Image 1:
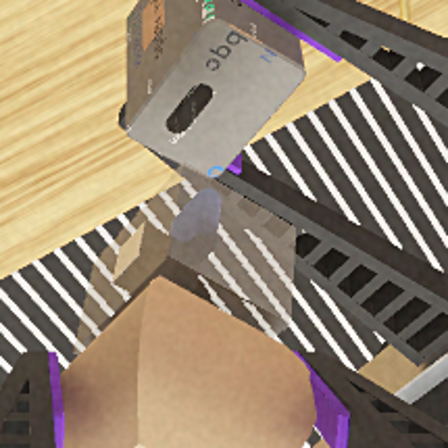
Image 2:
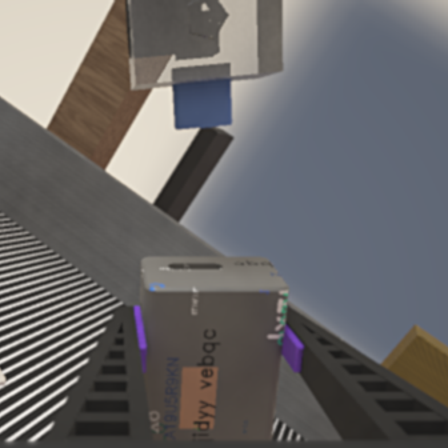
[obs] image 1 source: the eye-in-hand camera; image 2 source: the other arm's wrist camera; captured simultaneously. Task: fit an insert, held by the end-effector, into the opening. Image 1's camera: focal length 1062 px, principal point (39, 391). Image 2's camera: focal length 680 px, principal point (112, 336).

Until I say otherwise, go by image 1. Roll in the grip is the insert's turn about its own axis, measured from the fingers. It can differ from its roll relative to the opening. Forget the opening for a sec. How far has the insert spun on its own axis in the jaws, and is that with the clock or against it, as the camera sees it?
28 degrees with the clock
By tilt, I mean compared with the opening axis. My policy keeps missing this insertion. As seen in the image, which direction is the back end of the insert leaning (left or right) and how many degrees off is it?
Left, 8 degrees
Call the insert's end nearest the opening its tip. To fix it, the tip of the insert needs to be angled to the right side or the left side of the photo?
It needs to be angled to the left side.
